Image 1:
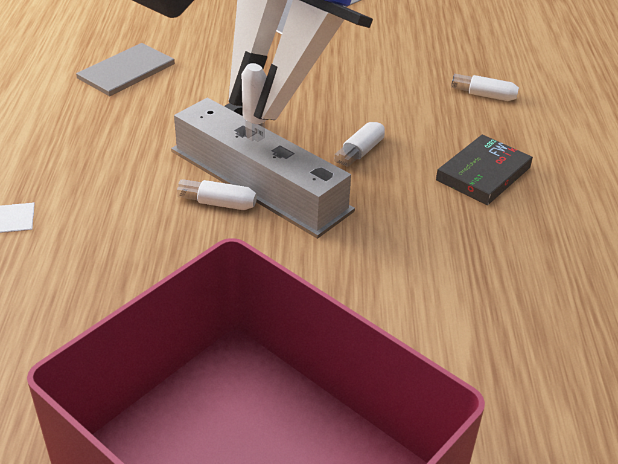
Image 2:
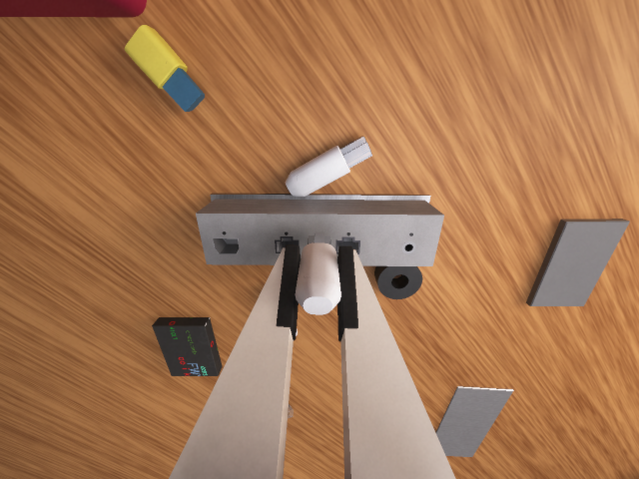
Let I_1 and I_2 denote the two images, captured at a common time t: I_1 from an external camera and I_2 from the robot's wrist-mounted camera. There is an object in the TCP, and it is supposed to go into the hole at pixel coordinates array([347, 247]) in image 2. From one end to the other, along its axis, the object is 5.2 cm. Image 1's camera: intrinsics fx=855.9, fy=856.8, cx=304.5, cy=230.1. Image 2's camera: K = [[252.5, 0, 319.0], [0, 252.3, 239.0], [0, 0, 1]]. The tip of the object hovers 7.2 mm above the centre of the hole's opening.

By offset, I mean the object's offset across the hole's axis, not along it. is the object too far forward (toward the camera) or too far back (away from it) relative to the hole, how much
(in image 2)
too far forward, 9.1 mm
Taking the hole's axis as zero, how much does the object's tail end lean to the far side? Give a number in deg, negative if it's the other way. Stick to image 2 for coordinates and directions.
0
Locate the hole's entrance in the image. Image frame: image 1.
(245, 131)
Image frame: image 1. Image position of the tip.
(255, 136)
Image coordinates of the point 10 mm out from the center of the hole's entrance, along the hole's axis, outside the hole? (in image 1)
(245, 119)
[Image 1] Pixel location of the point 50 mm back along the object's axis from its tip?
(254, 70)
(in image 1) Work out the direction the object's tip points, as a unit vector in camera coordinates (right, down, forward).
[-0.03, 0.76, 0.65]
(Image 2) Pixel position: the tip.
(319, 241)
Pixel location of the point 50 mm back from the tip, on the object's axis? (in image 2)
(317, 301)
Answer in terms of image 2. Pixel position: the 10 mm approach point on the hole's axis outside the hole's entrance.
(349, 255)
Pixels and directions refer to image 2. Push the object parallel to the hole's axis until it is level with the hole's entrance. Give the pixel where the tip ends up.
(319, 235)
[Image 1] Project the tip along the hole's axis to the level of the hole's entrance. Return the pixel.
(255, 145)
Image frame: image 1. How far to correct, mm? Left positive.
6.4 mm
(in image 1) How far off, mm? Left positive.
-6.4 mm
